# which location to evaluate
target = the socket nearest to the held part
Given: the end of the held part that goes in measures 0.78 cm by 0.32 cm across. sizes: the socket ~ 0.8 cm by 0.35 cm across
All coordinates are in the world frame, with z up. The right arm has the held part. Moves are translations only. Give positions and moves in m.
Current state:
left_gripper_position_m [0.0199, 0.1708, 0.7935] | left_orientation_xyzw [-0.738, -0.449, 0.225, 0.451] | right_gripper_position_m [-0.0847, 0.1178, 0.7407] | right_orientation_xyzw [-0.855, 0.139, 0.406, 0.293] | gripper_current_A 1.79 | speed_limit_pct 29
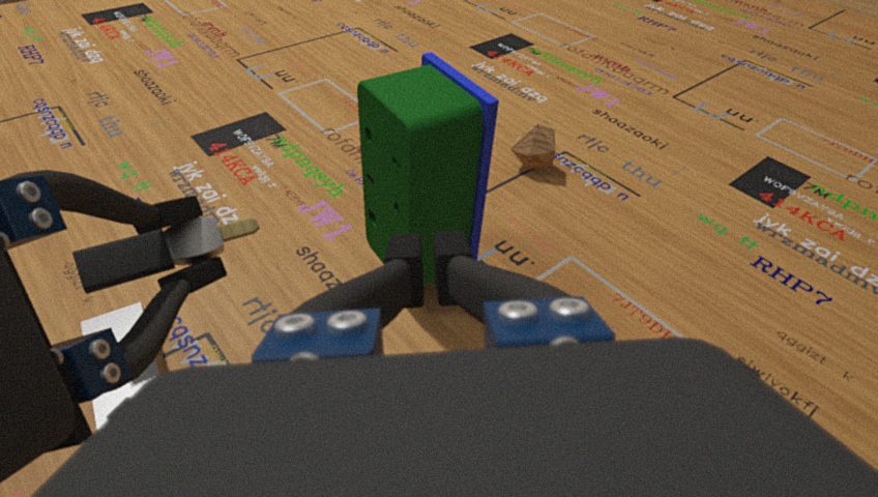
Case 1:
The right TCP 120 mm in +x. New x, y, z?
[0.0353, 0.1178, 0.7407]
